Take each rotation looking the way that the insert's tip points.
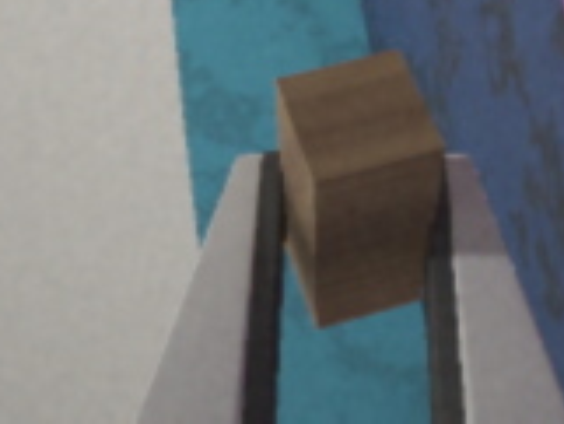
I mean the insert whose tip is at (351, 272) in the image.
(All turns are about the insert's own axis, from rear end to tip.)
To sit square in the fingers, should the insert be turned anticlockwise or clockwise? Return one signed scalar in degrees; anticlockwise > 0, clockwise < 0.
-19
